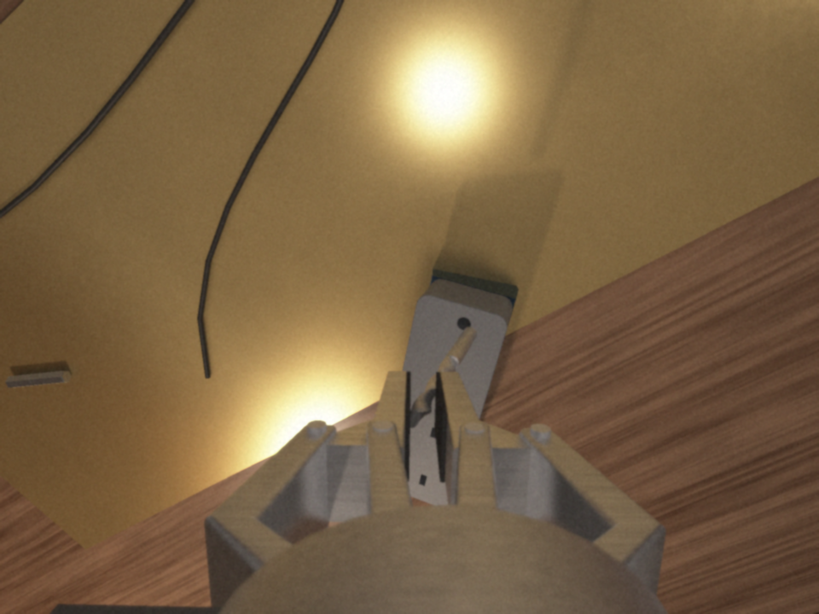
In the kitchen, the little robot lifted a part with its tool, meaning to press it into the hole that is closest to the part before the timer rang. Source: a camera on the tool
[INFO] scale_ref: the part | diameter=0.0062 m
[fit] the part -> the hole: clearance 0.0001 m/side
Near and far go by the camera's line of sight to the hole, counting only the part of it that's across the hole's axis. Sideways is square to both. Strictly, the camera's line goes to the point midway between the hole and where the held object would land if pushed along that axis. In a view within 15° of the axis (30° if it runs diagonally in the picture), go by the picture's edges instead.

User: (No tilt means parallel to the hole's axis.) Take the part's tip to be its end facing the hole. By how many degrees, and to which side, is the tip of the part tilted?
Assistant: 3.3° to the right

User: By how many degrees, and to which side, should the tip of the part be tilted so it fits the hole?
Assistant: 3.3° to the left

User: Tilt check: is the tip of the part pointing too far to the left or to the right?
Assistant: right

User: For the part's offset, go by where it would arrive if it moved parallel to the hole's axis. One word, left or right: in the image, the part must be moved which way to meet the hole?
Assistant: left

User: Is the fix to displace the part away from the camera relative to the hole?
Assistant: Yes

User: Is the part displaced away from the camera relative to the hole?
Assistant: No
